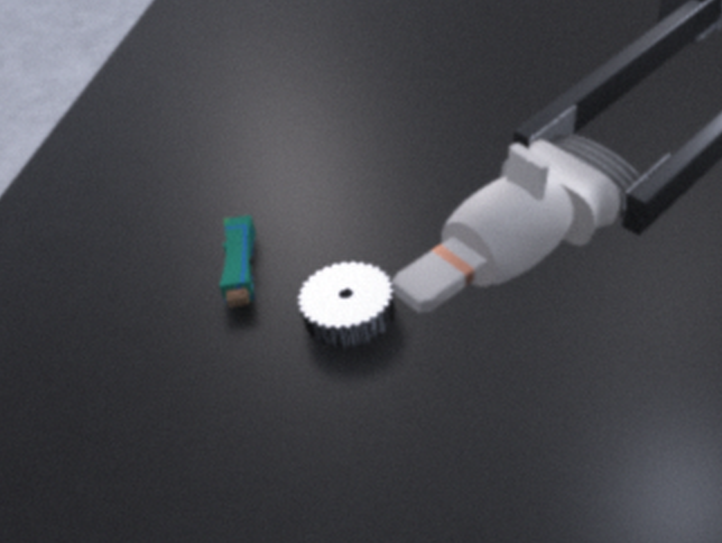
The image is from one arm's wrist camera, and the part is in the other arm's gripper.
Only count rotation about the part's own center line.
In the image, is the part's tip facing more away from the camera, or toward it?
Toward
